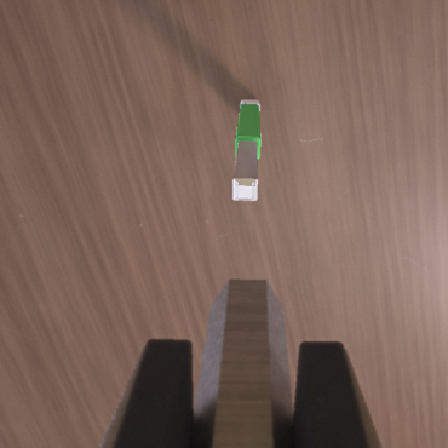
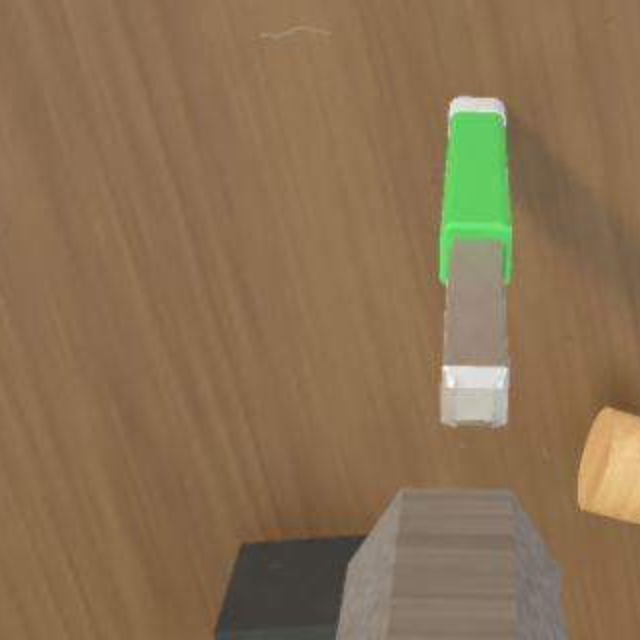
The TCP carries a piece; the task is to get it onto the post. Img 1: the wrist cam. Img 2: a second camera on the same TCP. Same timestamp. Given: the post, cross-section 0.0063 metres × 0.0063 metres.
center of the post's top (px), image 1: (245, 192)
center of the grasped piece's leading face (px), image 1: (247, 305)
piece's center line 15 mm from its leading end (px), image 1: (245, 371)
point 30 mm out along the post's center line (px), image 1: (241, 259)
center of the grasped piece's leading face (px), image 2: (454, 563)
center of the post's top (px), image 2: (474, 404)
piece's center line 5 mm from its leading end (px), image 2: (452, 617)
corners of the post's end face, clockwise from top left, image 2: (447, 379), (503, 380), (500, 429), (446, 427)
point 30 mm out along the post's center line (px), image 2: (472, 627)
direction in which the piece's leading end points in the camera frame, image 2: [-0.02, -0.34, 0.94]
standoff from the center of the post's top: 33 mm
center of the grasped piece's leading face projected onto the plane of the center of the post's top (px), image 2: (461, 329)
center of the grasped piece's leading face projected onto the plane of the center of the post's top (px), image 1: (249, 219)

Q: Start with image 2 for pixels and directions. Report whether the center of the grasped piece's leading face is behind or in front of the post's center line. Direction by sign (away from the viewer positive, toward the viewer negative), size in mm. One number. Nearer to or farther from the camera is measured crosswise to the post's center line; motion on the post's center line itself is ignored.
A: -8

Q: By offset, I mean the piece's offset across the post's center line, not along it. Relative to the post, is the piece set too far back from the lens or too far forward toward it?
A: Too far forward toward the lens, 8 mm.

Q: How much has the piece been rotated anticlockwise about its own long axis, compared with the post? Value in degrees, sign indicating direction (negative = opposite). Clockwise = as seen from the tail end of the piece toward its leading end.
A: 0.1

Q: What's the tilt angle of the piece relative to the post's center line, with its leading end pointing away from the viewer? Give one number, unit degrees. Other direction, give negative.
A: -0.9
